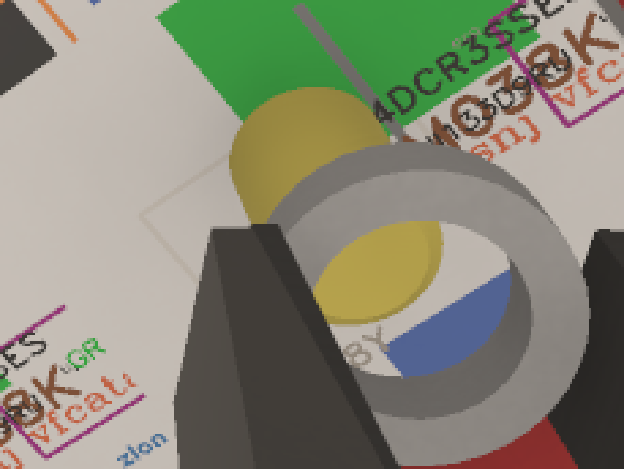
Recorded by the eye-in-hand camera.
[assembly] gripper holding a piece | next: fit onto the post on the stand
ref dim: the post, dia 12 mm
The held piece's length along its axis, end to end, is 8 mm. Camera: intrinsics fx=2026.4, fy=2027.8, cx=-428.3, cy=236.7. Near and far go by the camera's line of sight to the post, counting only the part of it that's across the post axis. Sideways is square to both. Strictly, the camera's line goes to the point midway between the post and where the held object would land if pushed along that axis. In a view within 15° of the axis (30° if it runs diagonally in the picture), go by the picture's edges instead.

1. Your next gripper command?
Tilt the piece's tail end 15° away from the camera, pivoting on its leading end. Move the piece 1.8 mm left and 3.2 mm away from the camera. Then guide it straight on.
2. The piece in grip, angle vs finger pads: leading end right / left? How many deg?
right, 14°
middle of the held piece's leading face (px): (403, 283)
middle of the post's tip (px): (361, 263)
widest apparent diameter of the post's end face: 137 px
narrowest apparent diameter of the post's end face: 111 px
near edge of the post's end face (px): (334, 213)
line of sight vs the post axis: 32°
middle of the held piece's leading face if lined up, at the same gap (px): (396, 331)
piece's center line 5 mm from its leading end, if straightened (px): (423, 320)
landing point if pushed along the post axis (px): (367, 217)
